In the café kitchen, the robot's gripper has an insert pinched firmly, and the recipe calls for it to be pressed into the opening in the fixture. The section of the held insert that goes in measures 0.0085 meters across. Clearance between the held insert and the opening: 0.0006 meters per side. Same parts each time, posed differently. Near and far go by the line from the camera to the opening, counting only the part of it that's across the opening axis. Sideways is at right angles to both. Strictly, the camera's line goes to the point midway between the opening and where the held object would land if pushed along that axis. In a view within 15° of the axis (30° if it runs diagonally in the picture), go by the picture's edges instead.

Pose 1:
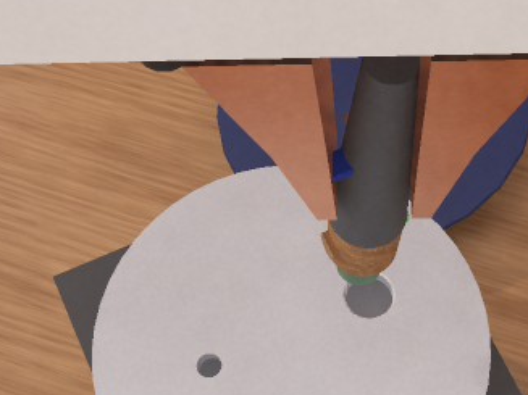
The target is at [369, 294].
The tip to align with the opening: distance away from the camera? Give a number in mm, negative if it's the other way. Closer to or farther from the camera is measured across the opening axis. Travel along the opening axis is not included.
-1.4
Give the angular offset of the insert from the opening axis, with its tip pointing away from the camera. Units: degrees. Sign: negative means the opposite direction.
0
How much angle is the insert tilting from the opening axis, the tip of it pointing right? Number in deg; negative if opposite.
-3
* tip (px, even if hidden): [358, 264]

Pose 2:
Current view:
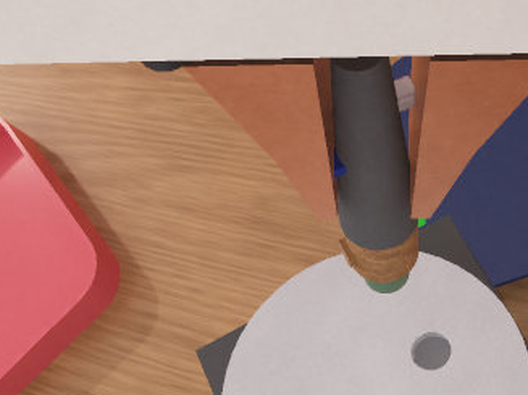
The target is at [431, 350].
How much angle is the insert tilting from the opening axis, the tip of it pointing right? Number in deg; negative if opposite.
-8
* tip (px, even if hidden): [386, 273]

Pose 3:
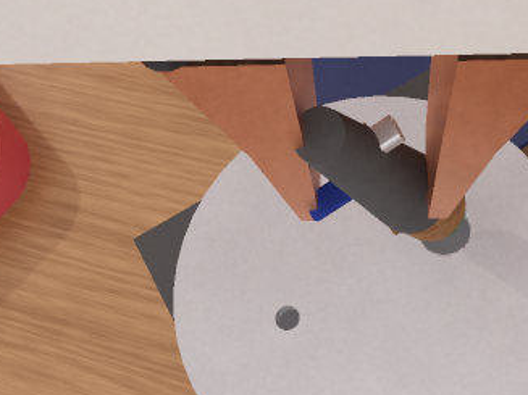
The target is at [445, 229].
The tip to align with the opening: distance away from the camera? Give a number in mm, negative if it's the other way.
-1.6
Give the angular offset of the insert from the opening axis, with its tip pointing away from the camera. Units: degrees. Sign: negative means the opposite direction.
9
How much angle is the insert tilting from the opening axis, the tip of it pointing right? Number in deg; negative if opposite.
12
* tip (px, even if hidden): [443, 213]

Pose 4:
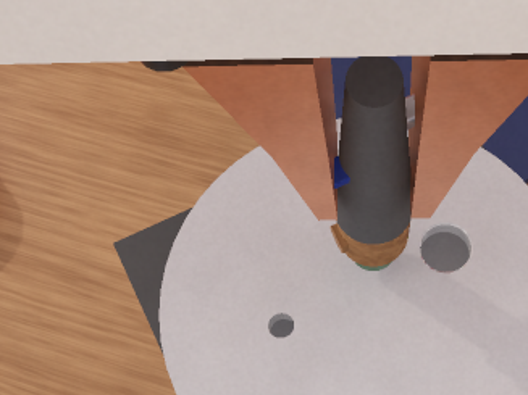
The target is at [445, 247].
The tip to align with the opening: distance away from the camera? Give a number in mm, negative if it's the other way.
2.7
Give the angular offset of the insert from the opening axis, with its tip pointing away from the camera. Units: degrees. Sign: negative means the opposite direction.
6
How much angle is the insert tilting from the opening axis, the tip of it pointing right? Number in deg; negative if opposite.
-1
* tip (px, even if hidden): [373, 249]

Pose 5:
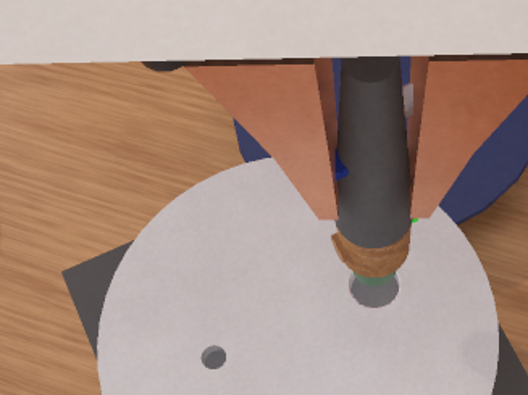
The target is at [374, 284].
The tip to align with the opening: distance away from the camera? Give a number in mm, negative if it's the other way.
0.0
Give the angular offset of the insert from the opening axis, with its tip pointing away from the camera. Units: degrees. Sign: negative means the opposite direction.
0
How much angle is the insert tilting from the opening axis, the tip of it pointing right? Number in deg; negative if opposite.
0
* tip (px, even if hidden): [374, 265]

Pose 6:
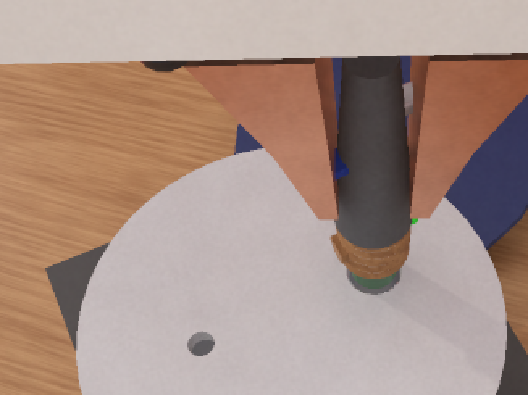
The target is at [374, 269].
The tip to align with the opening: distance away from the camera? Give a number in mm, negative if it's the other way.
0.0
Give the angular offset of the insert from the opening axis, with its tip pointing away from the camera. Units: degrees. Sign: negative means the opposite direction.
6
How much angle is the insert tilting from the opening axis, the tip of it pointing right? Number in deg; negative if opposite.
0
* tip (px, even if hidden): [374, 268]

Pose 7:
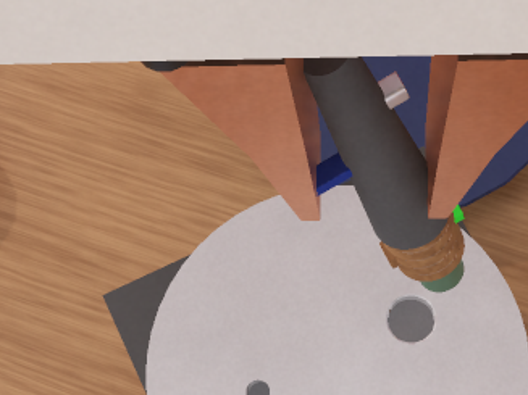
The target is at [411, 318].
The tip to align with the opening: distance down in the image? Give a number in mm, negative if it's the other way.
5.2
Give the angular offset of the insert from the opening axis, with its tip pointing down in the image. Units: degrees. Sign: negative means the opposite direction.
10
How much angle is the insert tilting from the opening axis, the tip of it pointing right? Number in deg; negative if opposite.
17
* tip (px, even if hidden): [441, 271]

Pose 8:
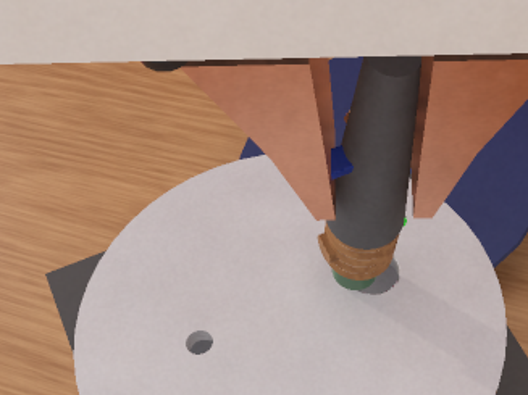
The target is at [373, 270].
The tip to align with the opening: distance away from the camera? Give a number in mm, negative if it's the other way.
0.3
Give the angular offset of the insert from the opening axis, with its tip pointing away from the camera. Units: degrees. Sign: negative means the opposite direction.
10
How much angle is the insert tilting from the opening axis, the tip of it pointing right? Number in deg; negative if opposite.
-6
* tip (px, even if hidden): [354, 269]
